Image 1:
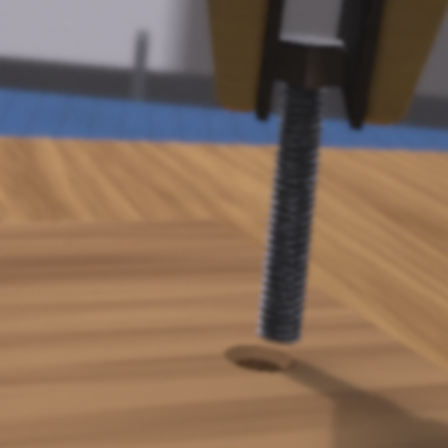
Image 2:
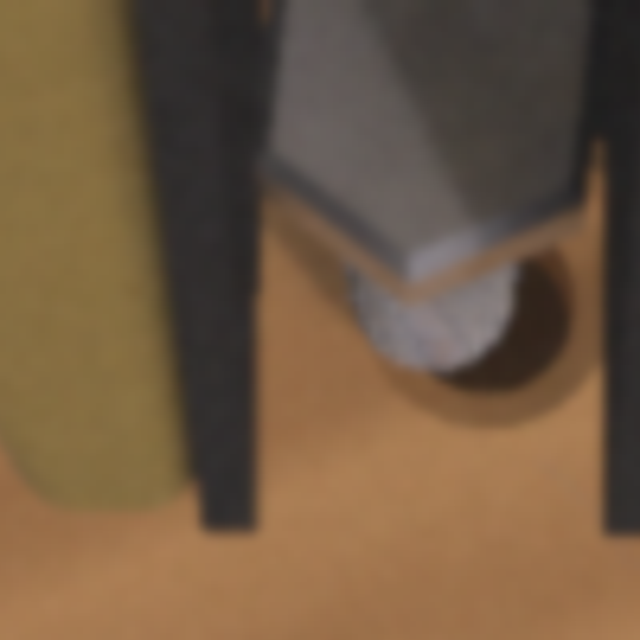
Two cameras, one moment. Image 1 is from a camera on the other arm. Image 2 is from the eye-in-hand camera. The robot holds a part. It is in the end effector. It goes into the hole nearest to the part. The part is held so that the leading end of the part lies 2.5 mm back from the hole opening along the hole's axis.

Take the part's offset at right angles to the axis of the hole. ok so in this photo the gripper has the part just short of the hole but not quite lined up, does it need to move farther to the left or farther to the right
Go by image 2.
farther to the right
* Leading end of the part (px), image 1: (278, 337)
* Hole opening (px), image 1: (260, 358)
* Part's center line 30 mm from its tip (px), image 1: (307, 62)
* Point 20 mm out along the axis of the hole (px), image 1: (278, 176)
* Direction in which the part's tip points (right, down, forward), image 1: [-0.09, 0.99, 0.10]
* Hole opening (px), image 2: (487, 298)
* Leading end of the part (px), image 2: (430, 287)
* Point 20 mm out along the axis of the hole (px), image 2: (497, 187)
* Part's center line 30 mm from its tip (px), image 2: (430, 98)
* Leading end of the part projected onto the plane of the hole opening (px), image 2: (430, 299)
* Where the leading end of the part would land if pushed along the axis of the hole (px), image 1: (276, 359)
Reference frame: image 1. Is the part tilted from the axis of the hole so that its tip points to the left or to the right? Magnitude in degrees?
0 deg
